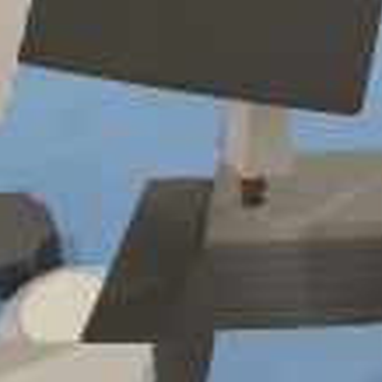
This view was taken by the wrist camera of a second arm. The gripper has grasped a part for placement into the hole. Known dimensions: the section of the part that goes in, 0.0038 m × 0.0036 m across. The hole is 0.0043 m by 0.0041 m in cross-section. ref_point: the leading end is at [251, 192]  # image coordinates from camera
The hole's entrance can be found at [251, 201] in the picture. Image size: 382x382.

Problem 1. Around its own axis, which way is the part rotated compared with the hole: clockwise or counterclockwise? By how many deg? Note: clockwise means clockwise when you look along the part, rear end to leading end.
Unclear from this view: somewhere between 23 degrees clockwise and 37 degrees counterclockwise. I'd look again from closer, or from another side.

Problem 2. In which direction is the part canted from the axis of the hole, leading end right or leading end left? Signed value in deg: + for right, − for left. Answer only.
-6

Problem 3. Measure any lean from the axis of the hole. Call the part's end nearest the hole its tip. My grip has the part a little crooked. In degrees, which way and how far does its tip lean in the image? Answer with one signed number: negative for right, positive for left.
6°

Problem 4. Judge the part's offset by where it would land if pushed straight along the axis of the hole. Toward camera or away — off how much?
3.4 mm toward the camera.
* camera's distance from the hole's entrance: 16.4 cm
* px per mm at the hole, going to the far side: 2.9
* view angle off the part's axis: 65 degrees
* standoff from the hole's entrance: 3.1 mm
